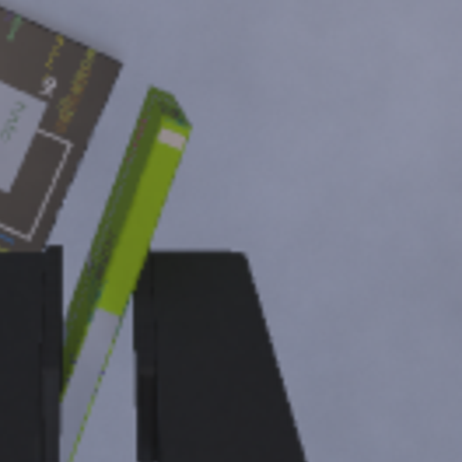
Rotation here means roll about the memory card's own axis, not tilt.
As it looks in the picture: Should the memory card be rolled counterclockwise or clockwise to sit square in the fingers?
counterclockwise
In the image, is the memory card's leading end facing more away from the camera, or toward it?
away
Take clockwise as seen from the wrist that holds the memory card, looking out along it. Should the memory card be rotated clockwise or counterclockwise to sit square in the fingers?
counterclockwise
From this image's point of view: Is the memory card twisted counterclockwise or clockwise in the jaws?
clockwise
